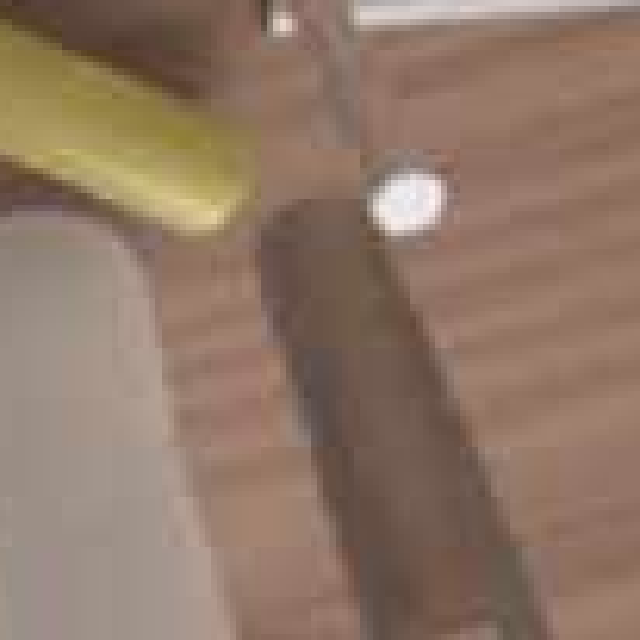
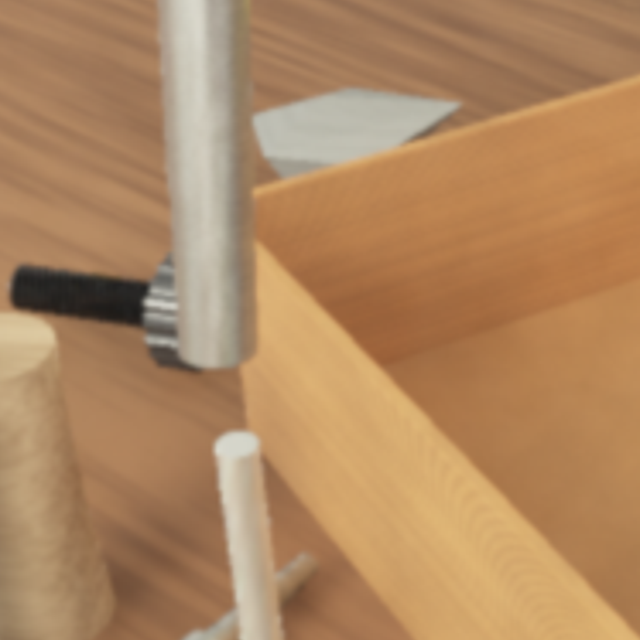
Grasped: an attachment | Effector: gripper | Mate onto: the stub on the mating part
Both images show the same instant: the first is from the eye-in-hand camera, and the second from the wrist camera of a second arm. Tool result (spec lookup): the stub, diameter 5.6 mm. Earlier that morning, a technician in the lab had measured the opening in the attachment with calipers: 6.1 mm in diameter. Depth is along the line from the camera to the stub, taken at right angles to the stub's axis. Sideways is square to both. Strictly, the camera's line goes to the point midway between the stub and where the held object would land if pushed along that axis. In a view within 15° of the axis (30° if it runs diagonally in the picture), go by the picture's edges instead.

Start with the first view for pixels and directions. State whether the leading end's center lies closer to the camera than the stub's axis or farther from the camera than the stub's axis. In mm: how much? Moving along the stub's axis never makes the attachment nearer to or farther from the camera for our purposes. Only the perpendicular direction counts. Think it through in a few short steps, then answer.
The first view: leading end at x=319, y=250, stub at x=408, y=203
The second view: leading end at x=218, y=351, stub at x=237, y=444
Let g be the gap along the axis, d the offset away from the first view's camera, and s the offset to the right in the first view
s ≈ -7.9 mm
In the first view it looks 0.6 mm out along the axis: 0.72 g + 0.7 d + 0.02 s = 0.6
In the second view it looks 12.7 mm out along the axis: 0.81 g - 0.43 d - 0.4 s = 12.7
Solving: g = 8.0 mm, d = -7.1 mm
Final answer: Closer, 7.1 mm

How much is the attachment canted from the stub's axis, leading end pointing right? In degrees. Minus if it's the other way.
+2

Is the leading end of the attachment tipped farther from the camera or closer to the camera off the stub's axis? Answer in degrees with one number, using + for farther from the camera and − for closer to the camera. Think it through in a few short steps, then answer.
If it were straight, the attachment would be seen about 46° from end-on
It's seen about 38° from end-on
Its tail end leans 46 - 38 = 8° closer to the camera, so its leading end points farther from the camera
Final answer: +8
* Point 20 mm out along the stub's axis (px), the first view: x=492, y=381
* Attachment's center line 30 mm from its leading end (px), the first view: x=413, y=515
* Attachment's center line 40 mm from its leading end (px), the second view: x=206, y=65
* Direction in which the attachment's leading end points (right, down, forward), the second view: [-0.02, 0.91, 0.42]
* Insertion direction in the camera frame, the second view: [0.03, 0.84, 0.54]
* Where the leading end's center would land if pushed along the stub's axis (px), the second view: x=225, y=400
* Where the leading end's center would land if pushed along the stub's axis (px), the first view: x=291, y=182

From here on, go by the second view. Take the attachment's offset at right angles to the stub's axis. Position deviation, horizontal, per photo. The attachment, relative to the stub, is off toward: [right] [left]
Left

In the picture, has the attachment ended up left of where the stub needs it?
Yes
